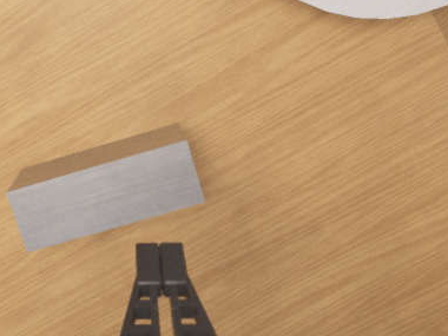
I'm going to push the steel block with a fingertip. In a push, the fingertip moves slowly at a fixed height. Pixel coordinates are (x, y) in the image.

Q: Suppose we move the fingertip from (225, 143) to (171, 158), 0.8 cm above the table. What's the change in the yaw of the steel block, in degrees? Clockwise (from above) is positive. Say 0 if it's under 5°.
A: 0
